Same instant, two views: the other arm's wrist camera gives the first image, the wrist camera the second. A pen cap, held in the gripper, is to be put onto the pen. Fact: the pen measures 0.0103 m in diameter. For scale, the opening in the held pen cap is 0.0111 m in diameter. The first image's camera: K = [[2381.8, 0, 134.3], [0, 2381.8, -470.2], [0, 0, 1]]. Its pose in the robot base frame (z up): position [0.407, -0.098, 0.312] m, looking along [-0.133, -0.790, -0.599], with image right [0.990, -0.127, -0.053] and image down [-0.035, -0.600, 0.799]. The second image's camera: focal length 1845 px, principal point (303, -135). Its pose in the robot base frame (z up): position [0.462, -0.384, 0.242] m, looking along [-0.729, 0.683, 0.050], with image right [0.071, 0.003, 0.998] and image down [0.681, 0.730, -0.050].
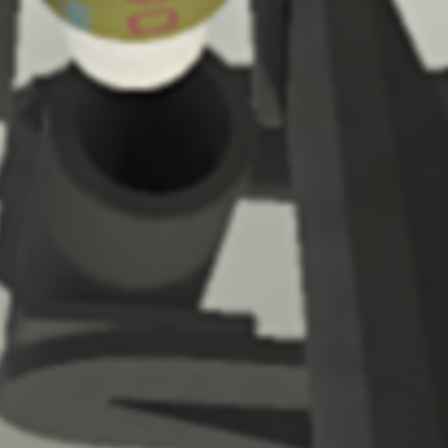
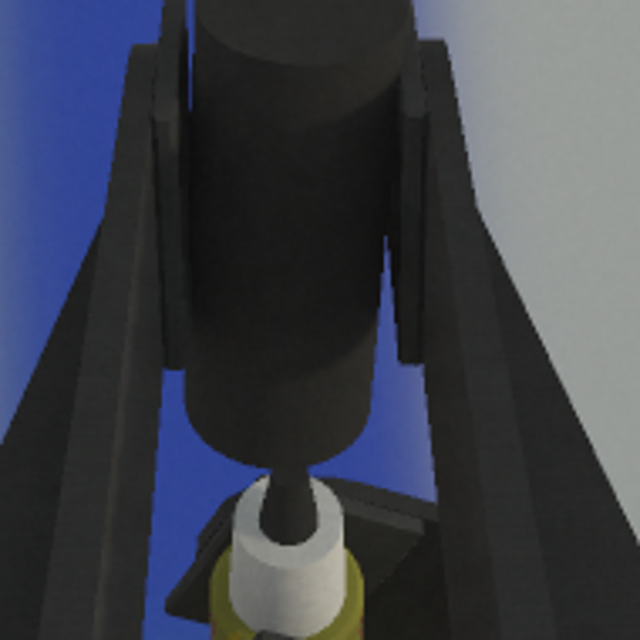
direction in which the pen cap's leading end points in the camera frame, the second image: [-0.05, 0.87, 0.48]
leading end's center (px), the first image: (153, 120)
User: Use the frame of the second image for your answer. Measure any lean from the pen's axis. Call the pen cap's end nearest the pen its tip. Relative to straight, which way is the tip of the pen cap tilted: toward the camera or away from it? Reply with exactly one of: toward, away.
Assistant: toward
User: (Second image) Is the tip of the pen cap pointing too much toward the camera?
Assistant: Yes
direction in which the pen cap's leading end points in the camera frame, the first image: [0.12, -0.65, -0.75]
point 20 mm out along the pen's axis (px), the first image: (134, 189)
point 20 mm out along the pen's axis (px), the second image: (293, 311)
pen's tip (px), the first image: (134, 65)
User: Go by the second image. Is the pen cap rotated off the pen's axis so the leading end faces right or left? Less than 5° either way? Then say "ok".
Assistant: ok
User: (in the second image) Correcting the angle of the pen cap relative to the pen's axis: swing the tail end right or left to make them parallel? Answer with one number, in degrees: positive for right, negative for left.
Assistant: -1.8
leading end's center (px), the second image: (277, 400)
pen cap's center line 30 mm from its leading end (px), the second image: (295, 92)
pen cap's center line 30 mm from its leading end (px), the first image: (105, 294)
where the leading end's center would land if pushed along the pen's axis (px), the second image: (275, 485)
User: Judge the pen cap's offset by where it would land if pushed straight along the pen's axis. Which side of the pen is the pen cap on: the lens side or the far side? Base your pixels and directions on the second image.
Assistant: the lens side
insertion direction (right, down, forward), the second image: [-0.02, 0.81, 0.58]
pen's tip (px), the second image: (289, 472)
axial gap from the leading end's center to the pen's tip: 10.9 mm
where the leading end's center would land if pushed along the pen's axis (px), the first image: (154, 48)
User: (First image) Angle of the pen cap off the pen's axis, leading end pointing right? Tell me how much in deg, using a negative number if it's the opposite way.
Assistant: 6.9
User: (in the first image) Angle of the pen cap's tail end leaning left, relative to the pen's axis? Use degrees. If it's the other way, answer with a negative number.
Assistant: 6.9
